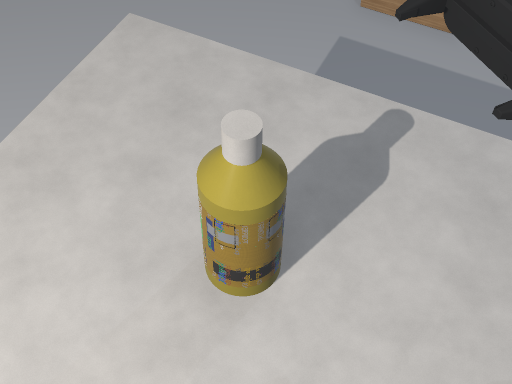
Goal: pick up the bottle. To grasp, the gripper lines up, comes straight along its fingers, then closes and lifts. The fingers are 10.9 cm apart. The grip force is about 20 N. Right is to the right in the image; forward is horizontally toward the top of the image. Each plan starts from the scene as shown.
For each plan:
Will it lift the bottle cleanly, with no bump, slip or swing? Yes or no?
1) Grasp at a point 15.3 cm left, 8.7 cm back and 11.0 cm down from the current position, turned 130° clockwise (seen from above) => No
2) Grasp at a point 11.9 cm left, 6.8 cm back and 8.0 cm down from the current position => No
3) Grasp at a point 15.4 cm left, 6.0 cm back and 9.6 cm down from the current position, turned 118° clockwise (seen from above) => Yes
